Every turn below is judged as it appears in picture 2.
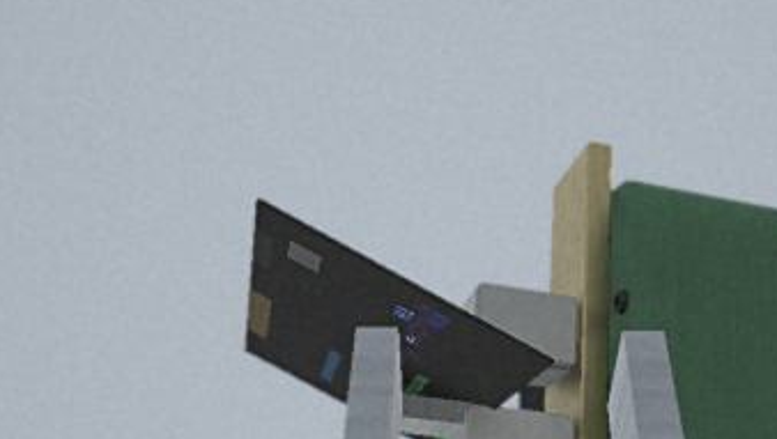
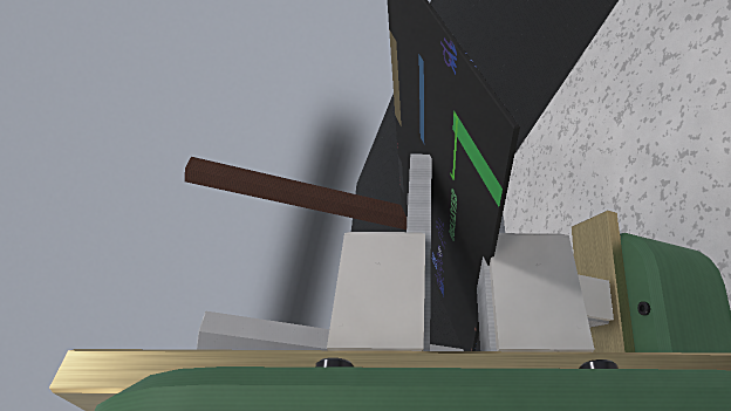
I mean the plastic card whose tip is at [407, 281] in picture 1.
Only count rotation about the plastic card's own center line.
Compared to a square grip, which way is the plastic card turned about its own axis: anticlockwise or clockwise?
anticlockwise

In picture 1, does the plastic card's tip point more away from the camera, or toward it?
toward
